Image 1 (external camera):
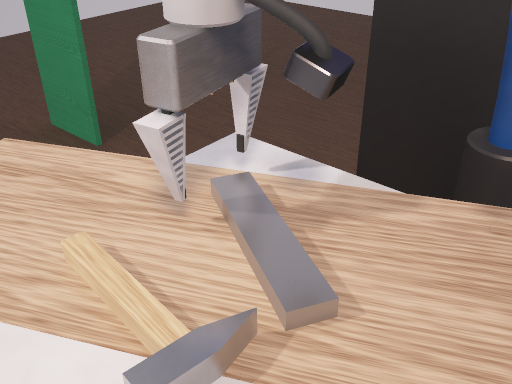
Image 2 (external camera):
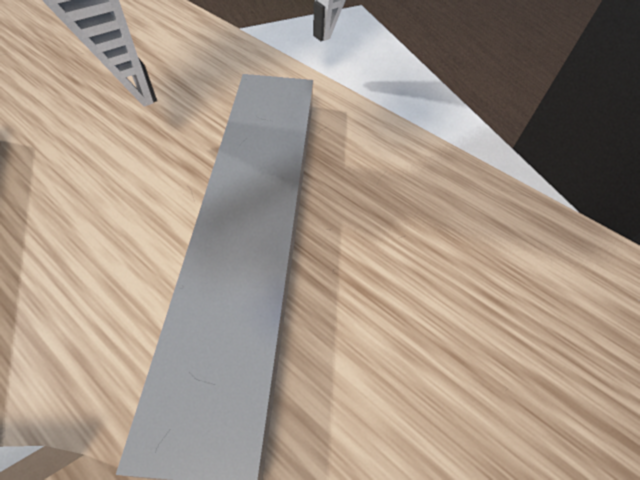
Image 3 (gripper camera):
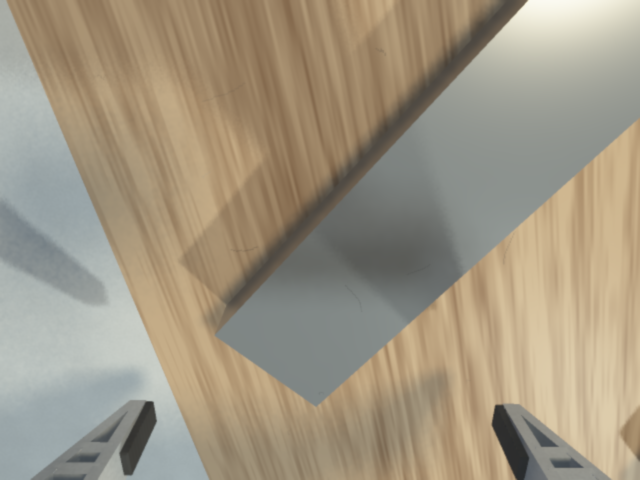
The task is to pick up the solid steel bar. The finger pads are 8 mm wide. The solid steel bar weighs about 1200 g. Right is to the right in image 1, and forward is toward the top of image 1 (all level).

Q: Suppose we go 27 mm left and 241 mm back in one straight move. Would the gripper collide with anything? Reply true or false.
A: false
